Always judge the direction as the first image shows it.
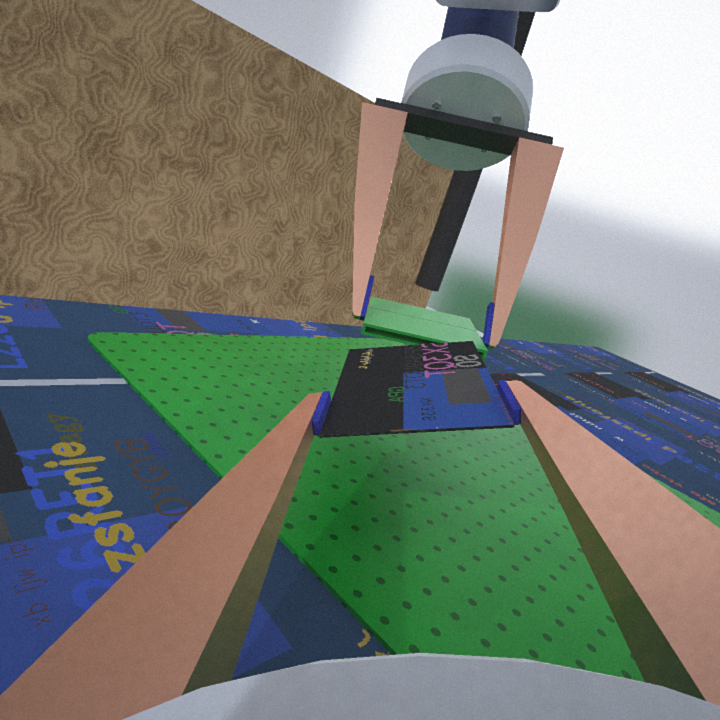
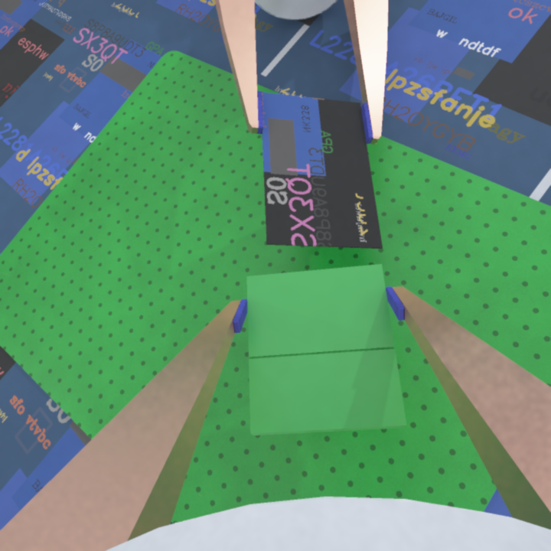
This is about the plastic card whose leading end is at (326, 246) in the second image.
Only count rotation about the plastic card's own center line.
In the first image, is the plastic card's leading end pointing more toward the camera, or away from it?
away
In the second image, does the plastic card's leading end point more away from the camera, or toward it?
toward
